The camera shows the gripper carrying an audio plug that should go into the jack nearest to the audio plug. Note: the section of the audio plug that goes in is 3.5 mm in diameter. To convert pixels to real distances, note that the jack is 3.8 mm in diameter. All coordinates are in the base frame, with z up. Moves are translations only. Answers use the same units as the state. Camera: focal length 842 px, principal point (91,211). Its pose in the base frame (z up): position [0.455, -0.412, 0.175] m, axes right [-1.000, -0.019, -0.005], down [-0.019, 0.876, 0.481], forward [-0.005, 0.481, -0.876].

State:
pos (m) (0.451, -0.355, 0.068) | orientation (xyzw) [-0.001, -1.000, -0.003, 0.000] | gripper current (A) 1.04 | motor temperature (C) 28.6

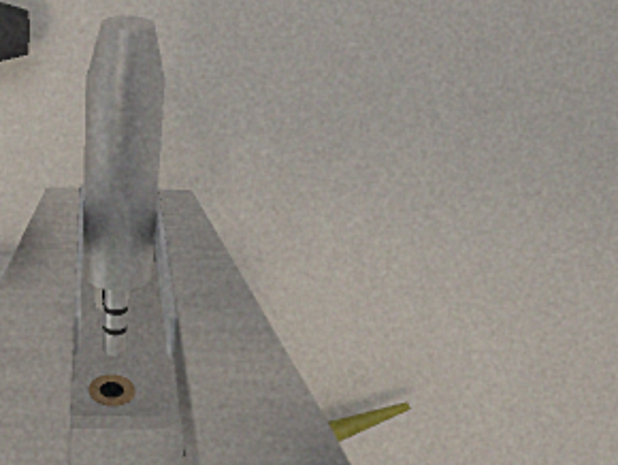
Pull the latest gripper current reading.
1.04 A
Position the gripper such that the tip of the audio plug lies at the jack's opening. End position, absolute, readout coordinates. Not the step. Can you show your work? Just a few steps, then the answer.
Now at (0.451, -0.355, 0.068)
Move by (0.000, 0.008, 0.000)
x: 0.451 + 0.000 = 0.451
y: -0.355 + 0.008 = -0.347
z: 0.068 + 0.000 = 0.068
Answer: (0.451, -0.347, 0.068)
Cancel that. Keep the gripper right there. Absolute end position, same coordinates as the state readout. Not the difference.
(0.451, -0.355, 0.068)
